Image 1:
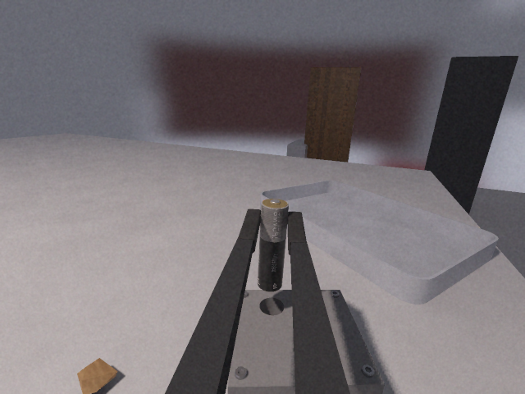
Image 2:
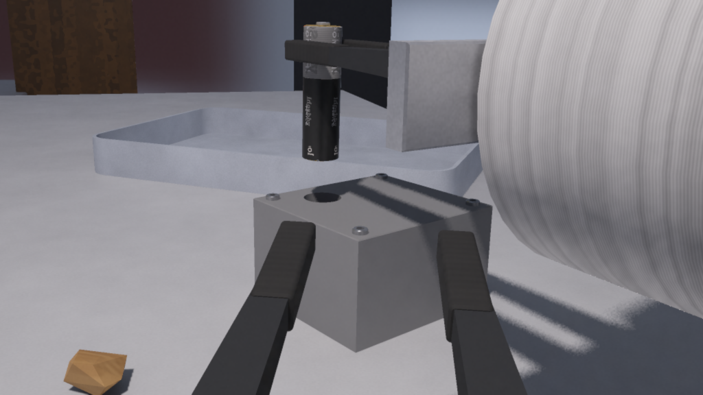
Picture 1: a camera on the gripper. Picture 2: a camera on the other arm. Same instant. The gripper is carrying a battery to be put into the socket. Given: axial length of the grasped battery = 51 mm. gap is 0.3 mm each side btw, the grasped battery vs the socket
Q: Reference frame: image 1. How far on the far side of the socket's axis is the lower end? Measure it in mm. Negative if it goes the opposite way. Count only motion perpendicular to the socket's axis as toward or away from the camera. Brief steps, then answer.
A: Image 1: lower end at (269, 284), socket at (271, 306)
Image 2: lower end at (320, 157), socket at (322, 197)
Let g be the gap along the axis, d the offset away from image 1's camera, and s the offset to the right in image 1
s ≈ -1.9 mm
In image 1 it looks 11.7 mm out along the axis: 0.75 g + 0.66 d = 11.7
In image 2 it looks 15.4 mm out along the axis: 0.96 g + 0.23 d + 0.14 s = 15.4
Solving: g = 16.6 mm, d = -1.1 mm
=> -1.1
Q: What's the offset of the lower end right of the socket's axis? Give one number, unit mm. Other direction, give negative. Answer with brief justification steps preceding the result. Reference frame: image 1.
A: Lower end at (269, 284), socket at (271, 306)
Gap along the axis ≈ 16.5 mm
Pushed straight in, it lands at (268, 307)
Its miss has a component of 3.1 px left
Scale that way ≈ 1.67 px/mm
Offset = 3.1 / 1.67 = 1.9 mm
=> -1.9
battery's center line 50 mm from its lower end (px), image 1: (275, 203)
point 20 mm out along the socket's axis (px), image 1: (273, 278)
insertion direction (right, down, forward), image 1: [-0.03, 0.94, 0.33]
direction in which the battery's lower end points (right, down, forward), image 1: [-0.05, 0.94, 0.34]
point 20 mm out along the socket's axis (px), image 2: (323, 148)
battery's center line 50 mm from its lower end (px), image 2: (323, 25)
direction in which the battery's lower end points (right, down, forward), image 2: [-0.03, 0.97, 0.26]
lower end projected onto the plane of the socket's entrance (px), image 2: (320, 198)
